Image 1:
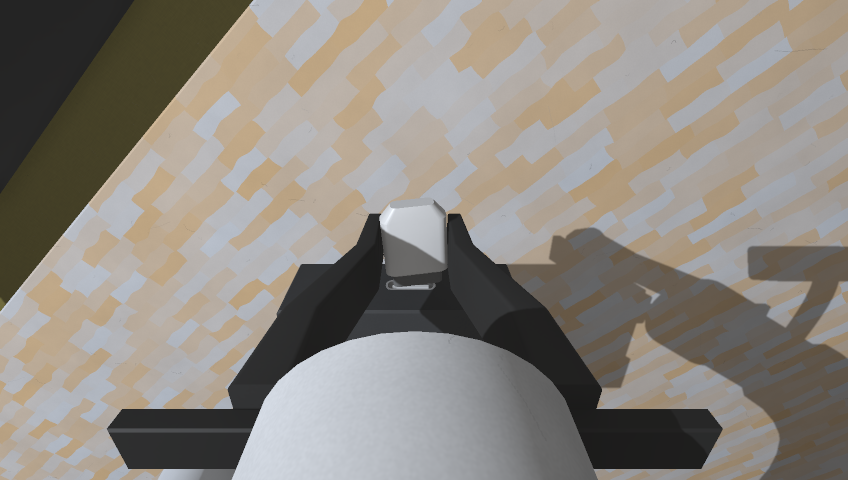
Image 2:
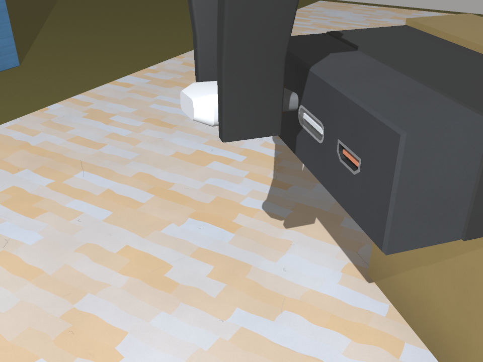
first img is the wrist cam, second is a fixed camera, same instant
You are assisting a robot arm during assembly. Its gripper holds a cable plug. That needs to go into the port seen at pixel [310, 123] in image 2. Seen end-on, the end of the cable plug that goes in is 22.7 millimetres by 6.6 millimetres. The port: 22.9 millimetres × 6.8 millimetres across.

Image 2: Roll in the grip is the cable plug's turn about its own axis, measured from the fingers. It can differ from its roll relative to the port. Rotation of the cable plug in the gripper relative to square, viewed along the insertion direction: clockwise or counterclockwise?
Counterclockwise
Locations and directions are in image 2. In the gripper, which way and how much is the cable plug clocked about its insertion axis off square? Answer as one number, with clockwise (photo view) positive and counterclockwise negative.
-6°
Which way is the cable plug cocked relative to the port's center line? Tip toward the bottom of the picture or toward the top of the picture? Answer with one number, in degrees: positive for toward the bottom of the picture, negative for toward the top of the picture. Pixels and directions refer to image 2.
1
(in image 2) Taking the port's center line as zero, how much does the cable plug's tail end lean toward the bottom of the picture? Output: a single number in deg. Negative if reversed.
-1
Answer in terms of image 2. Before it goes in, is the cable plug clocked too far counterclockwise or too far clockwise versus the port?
counterclockwise
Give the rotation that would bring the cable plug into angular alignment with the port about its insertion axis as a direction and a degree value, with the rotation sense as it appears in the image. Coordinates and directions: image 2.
clockwise 6 deg
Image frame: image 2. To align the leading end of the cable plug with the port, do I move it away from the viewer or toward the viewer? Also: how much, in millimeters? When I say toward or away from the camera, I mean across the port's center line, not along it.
1.3 mm away
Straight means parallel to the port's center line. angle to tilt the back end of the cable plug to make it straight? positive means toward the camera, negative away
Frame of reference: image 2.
-5°
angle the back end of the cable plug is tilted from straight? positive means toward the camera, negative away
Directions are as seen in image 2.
+5°
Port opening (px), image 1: (410, 284)
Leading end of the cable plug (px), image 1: (417, 280)
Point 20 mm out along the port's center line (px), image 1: (410, 250)
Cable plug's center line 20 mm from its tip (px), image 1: (414, 244)
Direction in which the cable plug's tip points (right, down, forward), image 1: [0.07, 0.86, 0.51]
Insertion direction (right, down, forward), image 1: [0.00, 0.88, 0.47]
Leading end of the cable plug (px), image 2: (285, 96)
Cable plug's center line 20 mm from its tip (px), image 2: (238, 100)
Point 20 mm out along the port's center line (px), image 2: (263, 129)
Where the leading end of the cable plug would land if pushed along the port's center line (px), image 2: (308, 93)
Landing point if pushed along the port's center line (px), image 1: (417, 298)
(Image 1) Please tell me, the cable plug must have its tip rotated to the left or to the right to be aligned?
To the left.
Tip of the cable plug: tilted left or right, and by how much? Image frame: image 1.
Right by 4°
